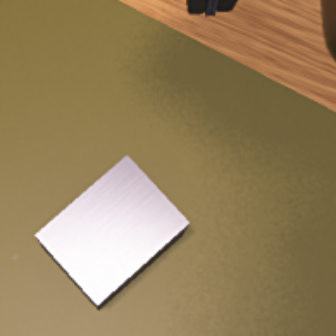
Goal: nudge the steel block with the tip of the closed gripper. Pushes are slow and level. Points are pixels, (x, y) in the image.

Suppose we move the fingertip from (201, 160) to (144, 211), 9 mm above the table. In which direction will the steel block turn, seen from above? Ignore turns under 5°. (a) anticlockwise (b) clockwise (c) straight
c
